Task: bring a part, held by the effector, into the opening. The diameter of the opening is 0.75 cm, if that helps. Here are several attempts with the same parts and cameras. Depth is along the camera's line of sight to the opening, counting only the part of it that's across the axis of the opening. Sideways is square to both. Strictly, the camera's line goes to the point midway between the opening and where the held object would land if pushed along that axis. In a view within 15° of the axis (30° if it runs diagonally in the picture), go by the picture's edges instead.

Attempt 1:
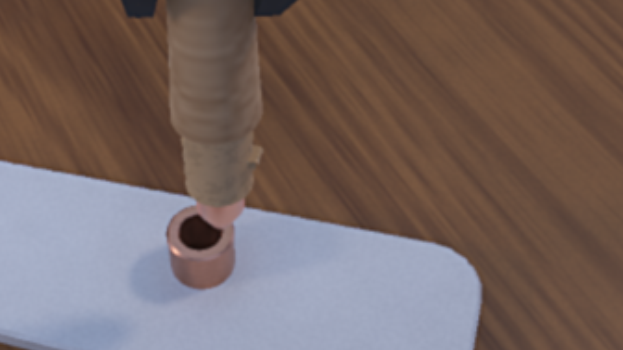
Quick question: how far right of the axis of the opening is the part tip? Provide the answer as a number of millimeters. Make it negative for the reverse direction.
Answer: 3.5
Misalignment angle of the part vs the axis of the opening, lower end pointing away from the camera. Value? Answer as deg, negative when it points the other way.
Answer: -4
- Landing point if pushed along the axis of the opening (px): (223, 263)

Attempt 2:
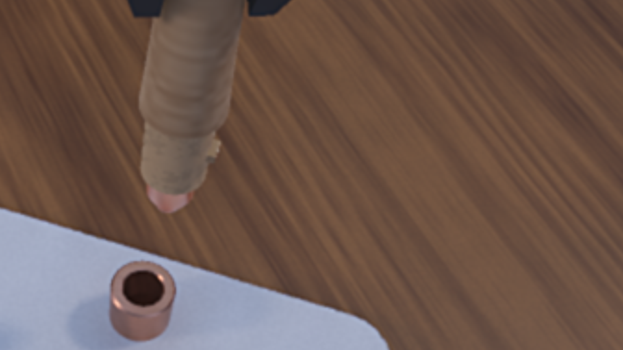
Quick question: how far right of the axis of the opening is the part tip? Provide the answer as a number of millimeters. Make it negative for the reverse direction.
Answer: 2.0
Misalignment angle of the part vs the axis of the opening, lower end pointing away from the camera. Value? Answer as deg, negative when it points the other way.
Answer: 0
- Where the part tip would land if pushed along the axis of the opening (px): (156, 273)

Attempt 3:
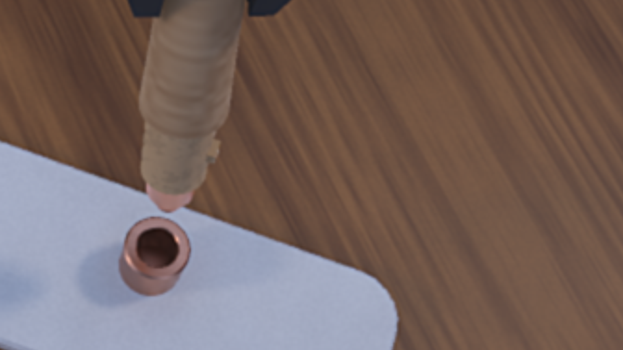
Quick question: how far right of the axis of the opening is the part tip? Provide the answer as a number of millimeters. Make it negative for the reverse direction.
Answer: -1.0
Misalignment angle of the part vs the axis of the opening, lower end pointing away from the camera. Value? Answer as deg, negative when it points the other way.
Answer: -10
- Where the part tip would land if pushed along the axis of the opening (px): (154, 238)

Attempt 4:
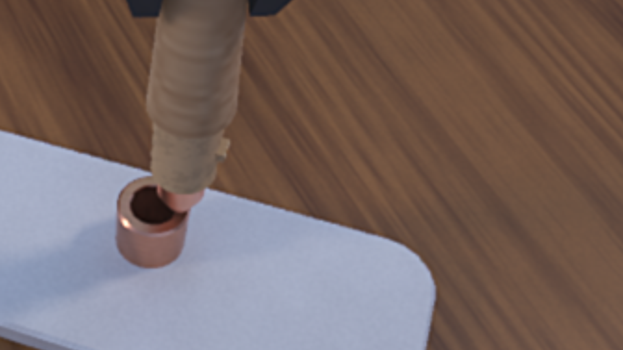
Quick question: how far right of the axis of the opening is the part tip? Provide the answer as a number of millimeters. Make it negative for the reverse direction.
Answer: 4.0
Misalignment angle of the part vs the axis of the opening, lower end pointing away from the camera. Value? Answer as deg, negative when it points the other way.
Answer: 0
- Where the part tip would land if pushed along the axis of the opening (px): (178, 207)

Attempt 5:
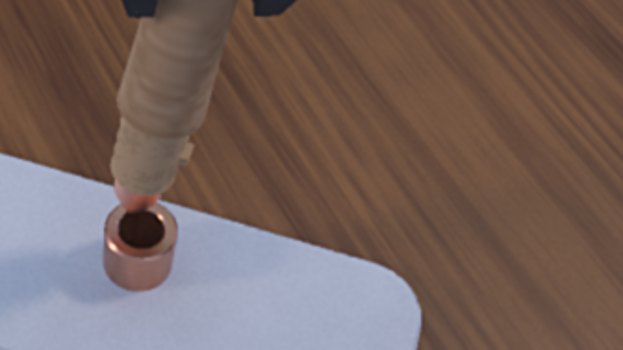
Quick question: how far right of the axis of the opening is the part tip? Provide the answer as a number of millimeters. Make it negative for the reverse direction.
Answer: -1.7
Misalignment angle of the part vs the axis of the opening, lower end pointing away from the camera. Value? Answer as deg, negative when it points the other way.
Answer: -1
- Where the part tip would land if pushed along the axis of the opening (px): (132, 215)

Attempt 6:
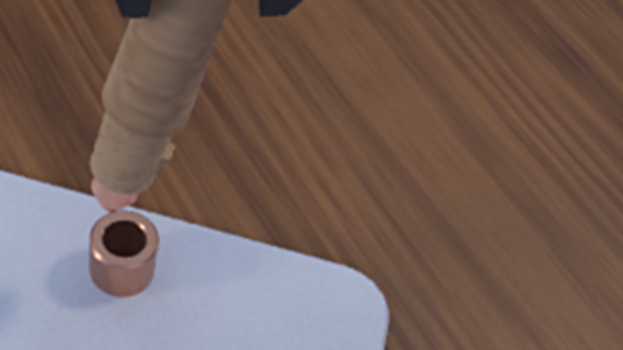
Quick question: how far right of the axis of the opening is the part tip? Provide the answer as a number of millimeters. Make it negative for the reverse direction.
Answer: -2.8
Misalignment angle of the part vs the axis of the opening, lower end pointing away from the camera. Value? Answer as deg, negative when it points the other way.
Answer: -1
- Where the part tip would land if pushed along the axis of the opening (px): (107, 241)

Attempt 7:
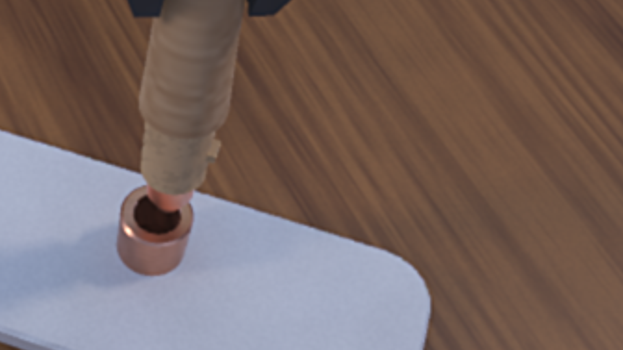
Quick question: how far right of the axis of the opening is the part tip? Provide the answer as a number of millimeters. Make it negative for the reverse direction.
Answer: 1.3
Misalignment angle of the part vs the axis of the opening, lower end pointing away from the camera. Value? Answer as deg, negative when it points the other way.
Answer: -2
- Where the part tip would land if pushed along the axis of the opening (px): (166, 210)

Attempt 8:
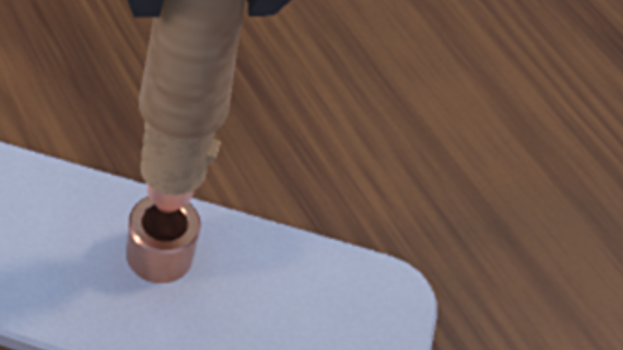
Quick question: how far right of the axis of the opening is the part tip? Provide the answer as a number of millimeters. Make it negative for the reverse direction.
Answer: 0.0
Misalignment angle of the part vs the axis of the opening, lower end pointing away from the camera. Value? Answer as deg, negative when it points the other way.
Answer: 0
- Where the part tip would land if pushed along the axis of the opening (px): (164, 221)
